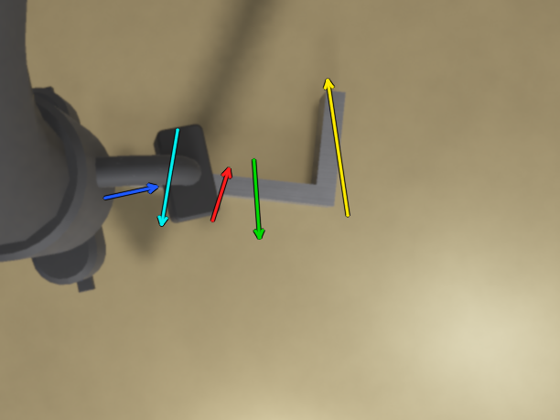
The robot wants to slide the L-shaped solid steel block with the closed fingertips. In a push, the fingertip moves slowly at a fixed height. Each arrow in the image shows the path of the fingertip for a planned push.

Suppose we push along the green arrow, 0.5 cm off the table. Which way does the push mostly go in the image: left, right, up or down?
down

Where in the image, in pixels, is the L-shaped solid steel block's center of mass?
[254, 172]

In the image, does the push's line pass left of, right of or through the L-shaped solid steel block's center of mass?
Through it

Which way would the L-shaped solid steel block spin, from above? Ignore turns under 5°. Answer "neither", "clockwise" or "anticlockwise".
neither
